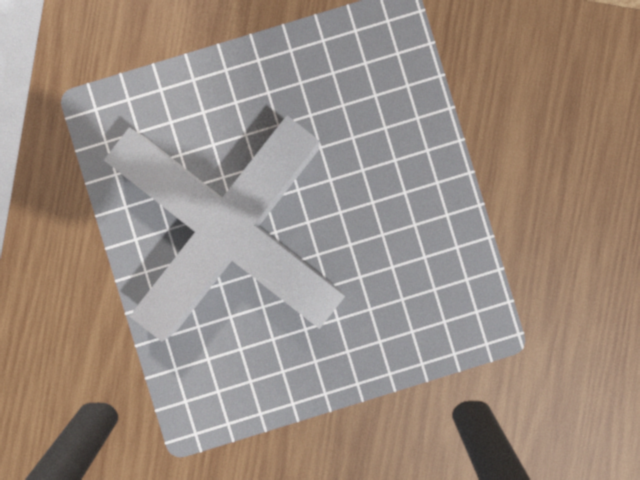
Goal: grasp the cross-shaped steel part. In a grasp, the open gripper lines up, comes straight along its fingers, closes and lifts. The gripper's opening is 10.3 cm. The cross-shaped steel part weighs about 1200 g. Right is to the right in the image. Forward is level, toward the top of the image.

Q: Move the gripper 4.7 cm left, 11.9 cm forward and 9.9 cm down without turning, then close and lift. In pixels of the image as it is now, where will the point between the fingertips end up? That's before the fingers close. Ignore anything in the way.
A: (219, 125)

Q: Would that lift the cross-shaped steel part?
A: No

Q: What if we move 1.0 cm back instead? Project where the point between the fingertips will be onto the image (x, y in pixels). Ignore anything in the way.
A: (286, 442)

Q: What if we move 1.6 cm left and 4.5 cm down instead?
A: (258, 363)

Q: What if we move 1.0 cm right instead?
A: (316, 411)

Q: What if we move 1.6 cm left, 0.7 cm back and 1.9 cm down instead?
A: (245, 406)

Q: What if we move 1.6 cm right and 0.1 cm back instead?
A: (336, 414)

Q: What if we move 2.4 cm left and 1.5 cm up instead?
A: (191, 436)

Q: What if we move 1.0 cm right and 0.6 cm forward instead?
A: (318, 391)
